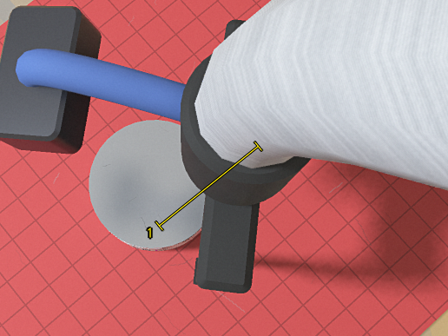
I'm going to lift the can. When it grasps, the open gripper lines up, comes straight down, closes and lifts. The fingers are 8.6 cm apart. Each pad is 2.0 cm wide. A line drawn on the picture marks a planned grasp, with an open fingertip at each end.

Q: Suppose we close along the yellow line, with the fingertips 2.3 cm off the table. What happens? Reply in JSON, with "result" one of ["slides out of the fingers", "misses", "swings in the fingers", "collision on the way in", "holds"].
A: {"result": "collision on the way in"}
